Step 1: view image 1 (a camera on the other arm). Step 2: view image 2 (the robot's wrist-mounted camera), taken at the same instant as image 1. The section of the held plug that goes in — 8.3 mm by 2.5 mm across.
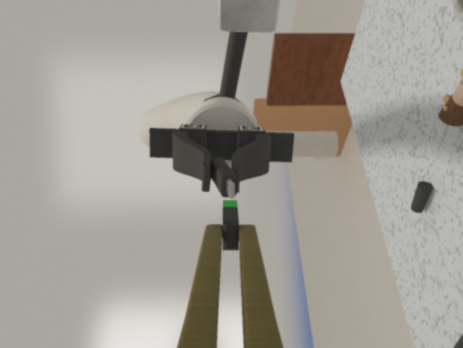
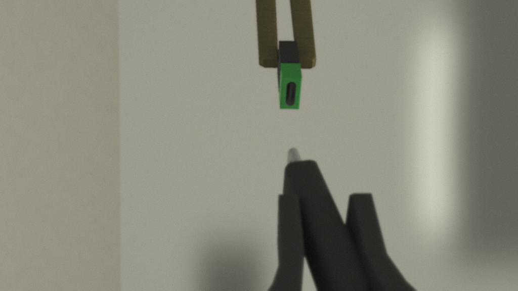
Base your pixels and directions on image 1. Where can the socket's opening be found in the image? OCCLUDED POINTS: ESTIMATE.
(229, 213)
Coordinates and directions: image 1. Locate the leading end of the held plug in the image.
(232, 190)
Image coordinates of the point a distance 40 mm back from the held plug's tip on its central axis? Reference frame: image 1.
(217, 168)
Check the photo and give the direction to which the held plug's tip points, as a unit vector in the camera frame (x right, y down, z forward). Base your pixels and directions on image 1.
[0.21, 0.28, -0.94]
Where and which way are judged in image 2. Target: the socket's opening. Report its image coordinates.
(290, 94)
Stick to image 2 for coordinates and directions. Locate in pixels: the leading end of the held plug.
(291, 159)
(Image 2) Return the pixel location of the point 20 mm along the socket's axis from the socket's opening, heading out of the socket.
(295, 135)
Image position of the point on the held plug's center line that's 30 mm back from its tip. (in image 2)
(328, 250)
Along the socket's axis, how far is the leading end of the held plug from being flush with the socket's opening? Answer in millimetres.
29.8 mm
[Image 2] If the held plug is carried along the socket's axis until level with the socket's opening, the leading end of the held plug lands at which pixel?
(285, 94)
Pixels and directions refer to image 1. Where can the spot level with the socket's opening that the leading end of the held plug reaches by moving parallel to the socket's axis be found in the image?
(233, 213)
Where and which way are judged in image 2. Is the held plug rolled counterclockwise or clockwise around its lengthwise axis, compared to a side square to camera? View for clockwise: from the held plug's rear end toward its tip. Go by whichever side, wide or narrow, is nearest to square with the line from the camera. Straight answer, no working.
Clockwise
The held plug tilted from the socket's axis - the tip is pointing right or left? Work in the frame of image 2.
Left
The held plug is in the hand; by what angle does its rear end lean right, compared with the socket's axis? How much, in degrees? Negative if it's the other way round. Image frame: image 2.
+11
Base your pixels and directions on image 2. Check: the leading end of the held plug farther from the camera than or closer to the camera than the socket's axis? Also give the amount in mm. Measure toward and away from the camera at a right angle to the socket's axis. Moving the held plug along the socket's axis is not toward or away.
0.0 mm
